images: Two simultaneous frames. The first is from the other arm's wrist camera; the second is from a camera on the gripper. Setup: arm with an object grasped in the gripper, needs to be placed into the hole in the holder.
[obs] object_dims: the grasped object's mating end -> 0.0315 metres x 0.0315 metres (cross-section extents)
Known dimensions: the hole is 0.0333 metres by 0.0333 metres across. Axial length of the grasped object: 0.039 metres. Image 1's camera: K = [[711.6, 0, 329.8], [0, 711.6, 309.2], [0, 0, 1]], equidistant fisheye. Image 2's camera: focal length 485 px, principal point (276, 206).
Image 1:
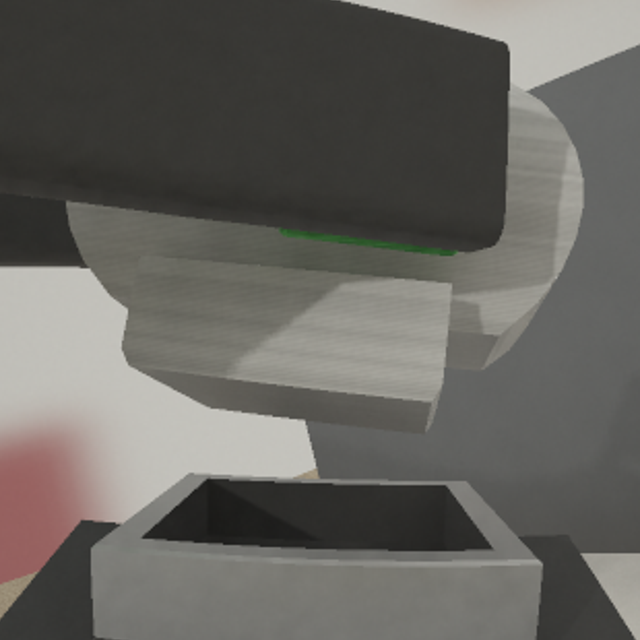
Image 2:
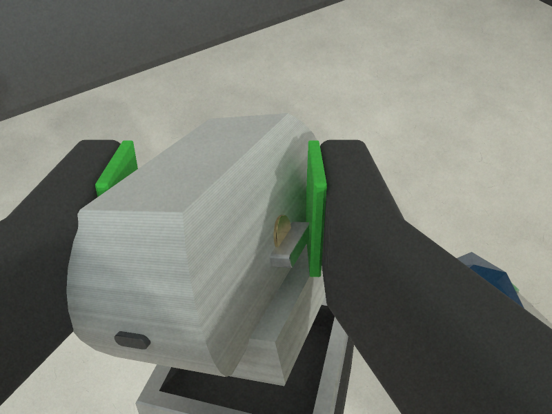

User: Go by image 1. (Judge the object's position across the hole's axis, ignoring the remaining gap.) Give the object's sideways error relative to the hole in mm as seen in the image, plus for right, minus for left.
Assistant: -3 mm
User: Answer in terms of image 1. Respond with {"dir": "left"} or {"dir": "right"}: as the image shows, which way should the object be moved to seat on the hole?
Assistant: {"dir": "right"}
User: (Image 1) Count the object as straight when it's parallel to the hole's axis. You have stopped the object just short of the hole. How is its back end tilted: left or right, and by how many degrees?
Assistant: Right, 6°
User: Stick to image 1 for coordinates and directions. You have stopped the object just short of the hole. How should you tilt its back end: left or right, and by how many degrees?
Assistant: Left, 6°
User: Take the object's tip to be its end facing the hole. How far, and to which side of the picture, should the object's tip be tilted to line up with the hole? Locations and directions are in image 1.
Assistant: 6° to the right
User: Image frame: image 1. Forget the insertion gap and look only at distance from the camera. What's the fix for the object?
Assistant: Move it toward the camera.
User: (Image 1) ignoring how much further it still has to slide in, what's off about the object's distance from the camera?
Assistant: it's too far
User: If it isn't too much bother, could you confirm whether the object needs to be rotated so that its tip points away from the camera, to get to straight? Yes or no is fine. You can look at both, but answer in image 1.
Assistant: Yes
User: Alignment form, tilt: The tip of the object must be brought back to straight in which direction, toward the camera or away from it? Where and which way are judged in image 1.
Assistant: The tip must be brought back 12° away from the camera.
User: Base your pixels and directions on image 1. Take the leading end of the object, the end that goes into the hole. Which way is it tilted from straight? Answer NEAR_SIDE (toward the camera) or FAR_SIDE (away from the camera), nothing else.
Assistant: NEAR_SIDE
